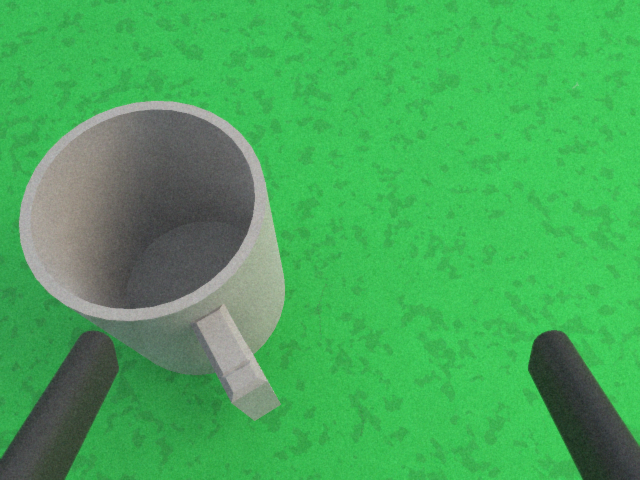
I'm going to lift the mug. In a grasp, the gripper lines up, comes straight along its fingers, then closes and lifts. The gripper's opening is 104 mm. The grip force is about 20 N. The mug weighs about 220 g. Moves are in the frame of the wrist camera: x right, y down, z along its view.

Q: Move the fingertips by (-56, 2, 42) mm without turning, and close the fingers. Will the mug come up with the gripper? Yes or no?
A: Yes

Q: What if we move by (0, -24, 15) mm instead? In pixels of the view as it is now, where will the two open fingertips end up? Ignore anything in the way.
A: (136, 257) and (509, 257)

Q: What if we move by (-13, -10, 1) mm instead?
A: (67, 314) and (475, 314)

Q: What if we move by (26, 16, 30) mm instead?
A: (238, 388) and (579, 388)

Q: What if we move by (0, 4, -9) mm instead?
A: (103, 379) and (544, 378)

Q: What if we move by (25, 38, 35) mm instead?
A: (238, 452) and (568, 452)

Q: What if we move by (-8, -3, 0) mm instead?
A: (85, 343) and (498, 342)

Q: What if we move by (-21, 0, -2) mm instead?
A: (28, 356) and (447, 356)
